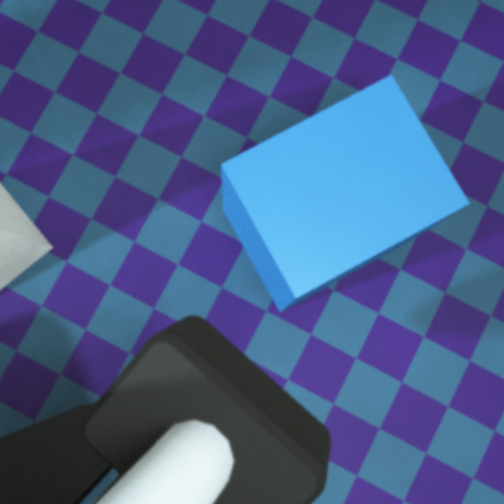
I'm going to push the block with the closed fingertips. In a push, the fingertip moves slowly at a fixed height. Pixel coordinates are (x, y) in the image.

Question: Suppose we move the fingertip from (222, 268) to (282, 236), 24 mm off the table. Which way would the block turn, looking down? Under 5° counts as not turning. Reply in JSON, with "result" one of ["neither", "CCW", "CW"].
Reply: {"result": "neither"}
